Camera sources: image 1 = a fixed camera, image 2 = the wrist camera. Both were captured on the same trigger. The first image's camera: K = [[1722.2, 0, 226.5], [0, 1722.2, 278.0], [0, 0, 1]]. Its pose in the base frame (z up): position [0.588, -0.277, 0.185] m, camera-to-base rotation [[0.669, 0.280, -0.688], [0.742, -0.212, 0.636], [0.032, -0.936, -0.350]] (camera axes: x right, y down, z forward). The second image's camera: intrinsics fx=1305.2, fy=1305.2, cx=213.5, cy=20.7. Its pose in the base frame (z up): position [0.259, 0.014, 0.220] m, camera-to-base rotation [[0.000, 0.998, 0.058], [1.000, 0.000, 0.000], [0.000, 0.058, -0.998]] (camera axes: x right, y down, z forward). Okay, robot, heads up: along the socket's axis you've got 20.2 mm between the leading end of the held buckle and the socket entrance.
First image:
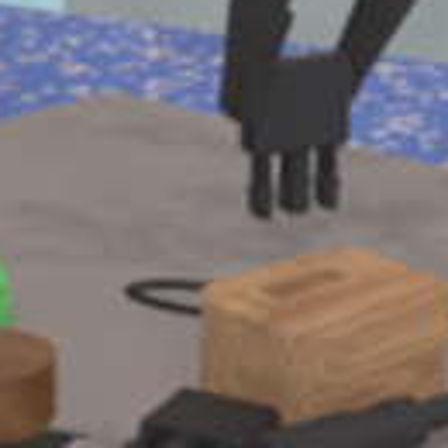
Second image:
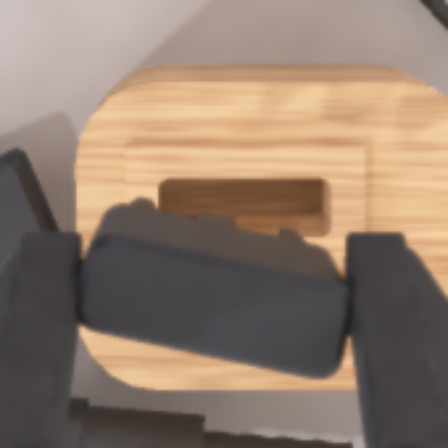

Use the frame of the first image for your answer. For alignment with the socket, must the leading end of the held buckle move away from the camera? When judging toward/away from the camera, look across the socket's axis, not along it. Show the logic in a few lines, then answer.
Leading end at [293, 212], socket at [302, 282]
Gap along the axis ≈ 20.2 mm
Pushed straight in, it lands at [289, 287]
Its miss has a component of 4.9 px towards the camera
Scale that way ≈ 1.38 px/mm
Offset = 4.9 / 1.38 = 3.6 mm
=> Yes
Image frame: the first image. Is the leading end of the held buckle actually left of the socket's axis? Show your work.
Leading end at [293, 212], socket at [302, 282]
Gap along the axis ≈ 20.2 mm
Pushed straight in, it lands at [289, 287]
Its miss has a component of 12.7 px left
Scale that way ≈ 3.91 px/mm
Offset = 12.7 / 3.91 = 3.2 mm
=> Yes
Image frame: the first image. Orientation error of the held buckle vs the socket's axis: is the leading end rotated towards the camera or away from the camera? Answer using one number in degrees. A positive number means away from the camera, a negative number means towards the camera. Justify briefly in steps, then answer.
If it were straight, the held buckle would be seen about 72° from end-on
It's seen about 74° from end-on
Its tail end leans 74 - 72 = 2° away from the camera, so its leading end points towards the camera
=> -2
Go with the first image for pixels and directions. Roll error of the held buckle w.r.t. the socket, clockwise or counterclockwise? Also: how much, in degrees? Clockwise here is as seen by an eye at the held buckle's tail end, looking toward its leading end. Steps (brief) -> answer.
Across its leading end, its midline runs from [256, 217] to [329, 206]
Matched to the socket, that would run from [261, 219] to [323, 204]
So it's rolled about 12° clockwise
=> 12 degrees clockwise
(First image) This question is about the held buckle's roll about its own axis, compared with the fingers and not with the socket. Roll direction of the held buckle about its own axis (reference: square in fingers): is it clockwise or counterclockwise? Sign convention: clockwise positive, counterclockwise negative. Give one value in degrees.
+12
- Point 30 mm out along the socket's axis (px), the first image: [308, 170]
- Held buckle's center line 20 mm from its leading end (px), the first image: [295, 134]
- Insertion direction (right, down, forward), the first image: [-0.03, 0.94, 0.35]
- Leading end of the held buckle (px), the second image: [211, 240]
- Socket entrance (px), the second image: [244, 208]
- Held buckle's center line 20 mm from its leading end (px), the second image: [213, 271]
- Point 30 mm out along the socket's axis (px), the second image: [250, 256]
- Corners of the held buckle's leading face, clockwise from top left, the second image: [136, 195], [298, 230], [286, 284], [125, 249]
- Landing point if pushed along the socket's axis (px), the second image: [212, 209]
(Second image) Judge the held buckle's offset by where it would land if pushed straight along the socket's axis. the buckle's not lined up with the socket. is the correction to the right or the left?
to the right
